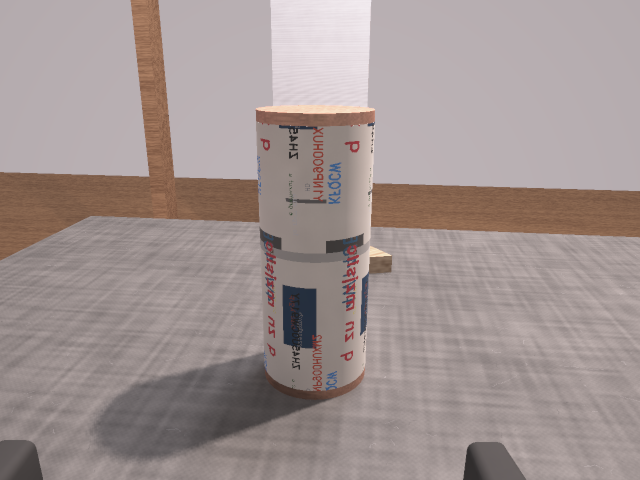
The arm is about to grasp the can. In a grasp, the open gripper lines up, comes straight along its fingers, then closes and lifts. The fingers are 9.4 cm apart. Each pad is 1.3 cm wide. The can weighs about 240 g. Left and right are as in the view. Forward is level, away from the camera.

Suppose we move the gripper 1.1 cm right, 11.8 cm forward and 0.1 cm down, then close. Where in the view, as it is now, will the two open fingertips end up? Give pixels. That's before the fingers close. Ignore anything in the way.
(205, 266) and (415, 267)

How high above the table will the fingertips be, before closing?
6.6 cm

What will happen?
It slips out as the fingers close.

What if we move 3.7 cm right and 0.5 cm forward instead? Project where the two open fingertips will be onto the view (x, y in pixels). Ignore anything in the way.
(210, 447) and (617, 449)

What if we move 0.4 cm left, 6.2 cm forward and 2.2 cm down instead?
(134, 382) and (399, 383)
